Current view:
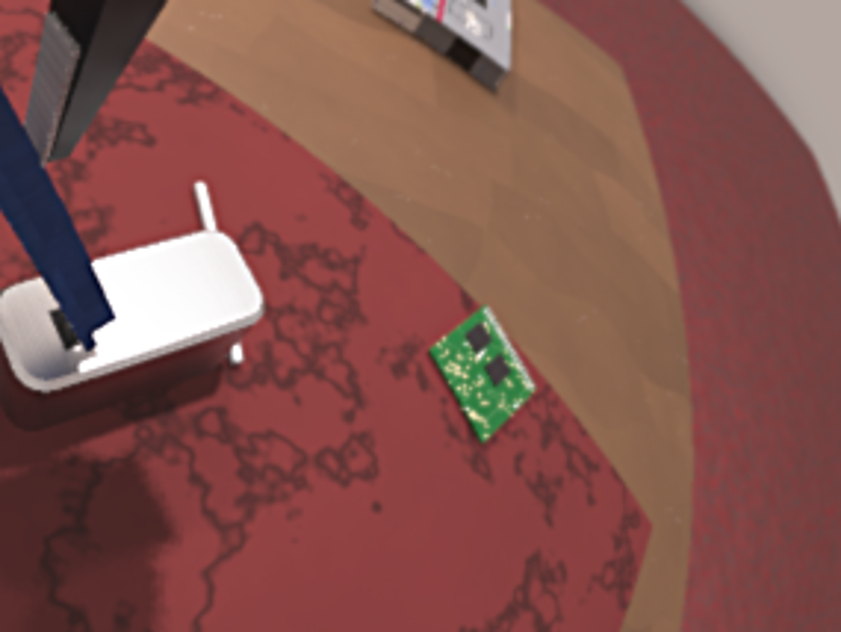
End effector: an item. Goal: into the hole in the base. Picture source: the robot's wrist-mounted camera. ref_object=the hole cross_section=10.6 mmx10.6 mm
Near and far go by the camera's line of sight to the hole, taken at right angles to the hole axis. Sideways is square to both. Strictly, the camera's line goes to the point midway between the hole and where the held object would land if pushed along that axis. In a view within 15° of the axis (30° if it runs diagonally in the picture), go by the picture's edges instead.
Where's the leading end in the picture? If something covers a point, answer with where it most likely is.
[96, 325]
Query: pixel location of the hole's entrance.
[77, 323]
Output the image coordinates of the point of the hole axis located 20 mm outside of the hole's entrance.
[92, 282]
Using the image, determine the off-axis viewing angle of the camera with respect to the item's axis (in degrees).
34.4°
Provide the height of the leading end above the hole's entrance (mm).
11.3 mm
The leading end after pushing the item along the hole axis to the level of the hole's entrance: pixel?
[87, 346]
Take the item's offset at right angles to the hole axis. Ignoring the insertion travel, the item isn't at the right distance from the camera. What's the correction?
Move it farther from the camera.
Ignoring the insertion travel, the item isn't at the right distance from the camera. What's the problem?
It's too close to the camera.
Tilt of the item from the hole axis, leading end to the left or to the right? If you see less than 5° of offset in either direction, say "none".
right
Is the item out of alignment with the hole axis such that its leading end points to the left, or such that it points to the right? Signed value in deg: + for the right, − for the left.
25.9
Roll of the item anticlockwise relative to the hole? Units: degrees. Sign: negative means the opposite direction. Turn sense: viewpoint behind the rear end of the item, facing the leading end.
4.9
